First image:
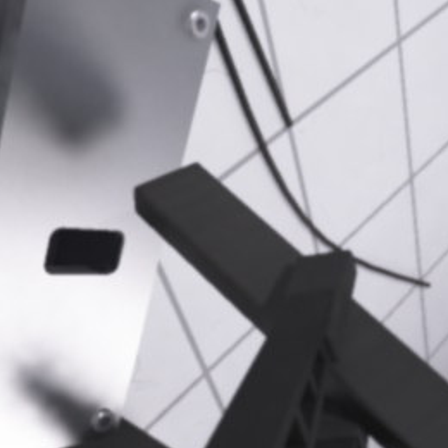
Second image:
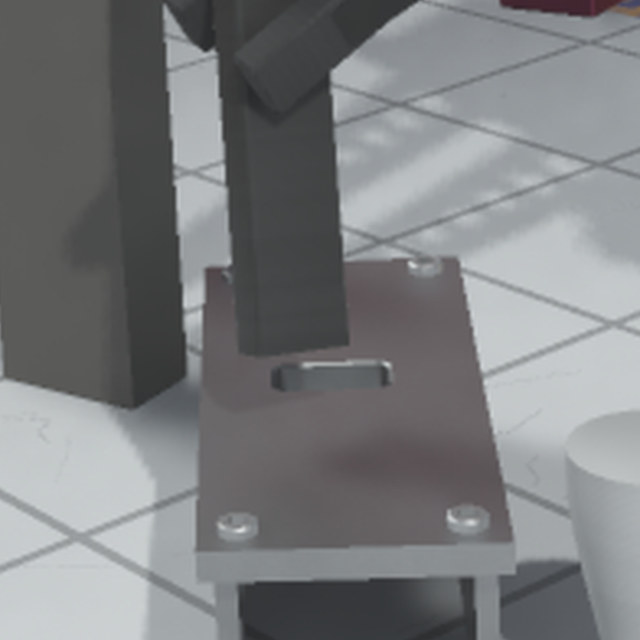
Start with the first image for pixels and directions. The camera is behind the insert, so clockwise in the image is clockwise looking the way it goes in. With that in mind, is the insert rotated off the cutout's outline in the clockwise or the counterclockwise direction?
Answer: It's rotated off in the counterclockwise direction.

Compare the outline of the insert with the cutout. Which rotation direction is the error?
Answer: Counterclockwise

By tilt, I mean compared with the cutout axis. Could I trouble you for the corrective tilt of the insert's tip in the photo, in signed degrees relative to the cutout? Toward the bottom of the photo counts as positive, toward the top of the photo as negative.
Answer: +14.4°

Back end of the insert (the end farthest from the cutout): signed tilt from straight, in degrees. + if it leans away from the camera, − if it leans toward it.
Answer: 5.8°

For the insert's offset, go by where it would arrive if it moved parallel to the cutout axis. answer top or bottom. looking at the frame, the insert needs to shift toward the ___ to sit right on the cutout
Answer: bottom

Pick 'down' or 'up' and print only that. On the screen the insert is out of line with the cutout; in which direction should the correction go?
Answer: down

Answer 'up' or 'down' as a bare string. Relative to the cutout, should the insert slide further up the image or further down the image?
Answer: down
